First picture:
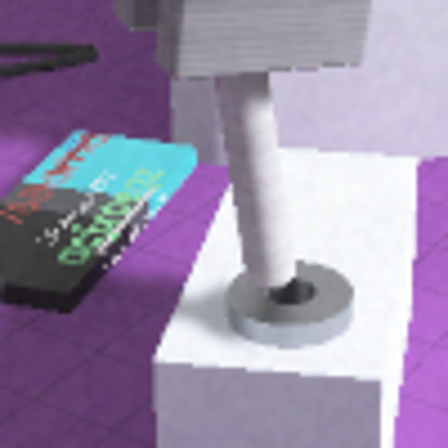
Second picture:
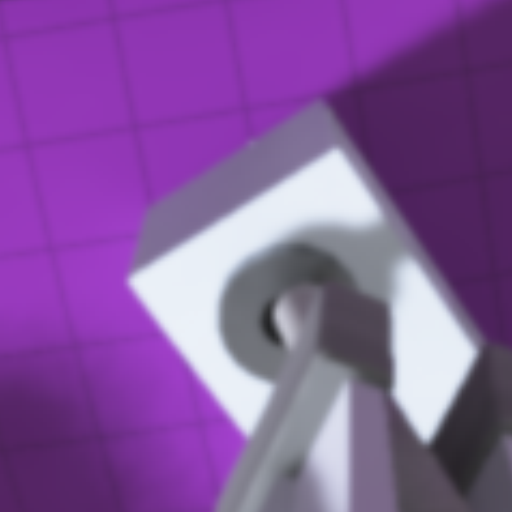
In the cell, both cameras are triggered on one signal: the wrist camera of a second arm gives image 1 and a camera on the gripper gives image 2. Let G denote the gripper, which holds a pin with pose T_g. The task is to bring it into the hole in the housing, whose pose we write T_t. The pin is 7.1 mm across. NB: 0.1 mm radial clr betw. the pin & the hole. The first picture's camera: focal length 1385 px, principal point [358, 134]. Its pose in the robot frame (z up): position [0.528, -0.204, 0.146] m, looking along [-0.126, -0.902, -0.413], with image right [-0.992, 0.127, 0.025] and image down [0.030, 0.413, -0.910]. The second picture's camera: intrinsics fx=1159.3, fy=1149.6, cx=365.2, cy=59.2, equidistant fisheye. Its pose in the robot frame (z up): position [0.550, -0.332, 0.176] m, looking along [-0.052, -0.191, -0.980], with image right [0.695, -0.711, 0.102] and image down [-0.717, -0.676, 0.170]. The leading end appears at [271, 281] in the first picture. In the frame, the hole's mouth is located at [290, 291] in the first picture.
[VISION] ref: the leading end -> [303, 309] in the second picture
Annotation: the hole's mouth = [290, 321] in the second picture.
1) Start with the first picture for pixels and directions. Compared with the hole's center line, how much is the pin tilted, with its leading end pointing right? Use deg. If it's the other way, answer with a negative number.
7.5
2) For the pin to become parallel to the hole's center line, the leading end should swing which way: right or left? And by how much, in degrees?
left, 7.5°
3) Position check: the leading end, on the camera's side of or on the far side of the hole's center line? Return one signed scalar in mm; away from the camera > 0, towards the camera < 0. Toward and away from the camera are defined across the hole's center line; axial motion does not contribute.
-1
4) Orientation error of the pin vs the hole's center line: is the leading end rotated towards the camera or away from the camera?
towards
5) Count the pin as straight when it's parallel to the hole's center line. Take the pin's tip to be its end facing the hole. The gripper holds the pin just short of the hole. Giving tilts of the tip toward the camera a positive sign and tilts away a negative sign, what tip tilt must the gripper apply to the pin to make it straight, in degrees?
-1.9°
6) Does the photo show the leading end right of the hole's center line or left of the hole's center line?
left
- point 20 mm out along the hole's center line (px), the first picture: [291, 164]
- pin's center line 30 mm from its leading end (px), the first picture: [241, 82]
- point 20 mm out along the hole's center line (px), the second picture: [298, 392]
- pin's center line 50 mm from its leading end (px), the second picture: [410, 500]
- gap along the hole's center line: 2 mm
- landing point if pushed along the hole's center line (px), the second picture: [302, 303]
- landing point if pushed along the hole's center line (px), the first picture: [271, 294]
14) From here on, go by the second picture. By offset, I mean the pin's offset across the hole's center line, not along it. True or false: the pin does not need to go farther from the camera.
False
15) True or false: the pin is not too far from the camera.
True
